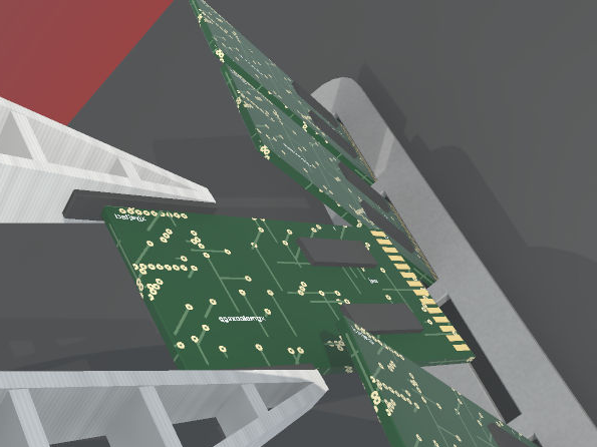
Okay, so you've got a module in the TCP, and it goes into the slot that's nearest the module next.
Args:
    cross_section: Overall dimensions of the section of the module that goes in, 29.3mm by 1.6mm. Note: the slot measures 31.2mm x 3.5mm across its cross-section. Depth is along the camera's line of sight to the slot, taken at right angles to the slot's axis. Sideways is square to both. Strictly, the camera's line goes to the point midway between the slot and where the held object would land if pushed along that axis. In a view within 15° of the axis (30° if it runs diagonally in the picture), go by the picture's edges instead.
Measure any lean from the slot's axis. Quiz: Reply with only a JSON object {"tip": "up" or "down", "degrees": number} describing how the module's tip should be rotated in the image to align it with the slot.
{"tip": "down", "degrees": 22}
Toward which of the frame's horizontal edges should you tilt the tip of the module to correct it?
Toward the bottom edge
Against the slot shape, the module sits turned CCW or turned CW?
CW
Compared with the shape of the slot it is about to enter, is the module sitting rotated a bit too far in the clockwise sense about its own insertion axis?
Yes
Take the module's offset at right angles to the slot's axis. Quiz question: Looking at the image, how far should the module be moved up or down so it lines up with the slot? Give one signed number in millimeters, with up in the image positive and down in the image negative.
-3.5 mm
